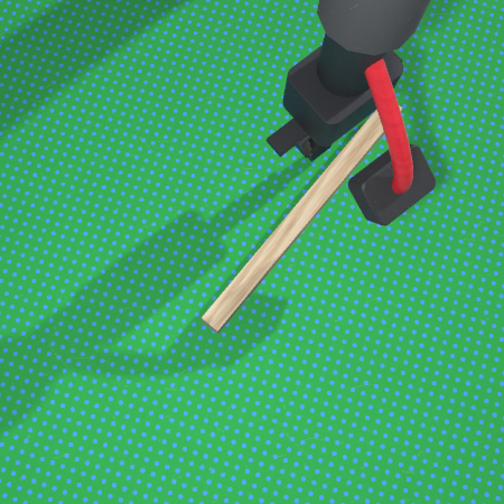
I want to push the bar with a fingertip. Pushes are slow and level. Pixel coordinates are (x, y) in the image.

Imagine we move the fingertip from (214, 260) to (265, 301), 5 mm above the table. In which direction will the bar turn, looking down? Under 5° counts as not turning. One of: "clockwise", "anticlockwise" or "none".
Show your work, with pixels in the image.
In the image, it goes mostly right.
The center of mass is at (303, 214).
The push's line passes below the center of mass.
Pushing right, below the center of mass, turns it counterclockwise.
Answer: anticlockwise
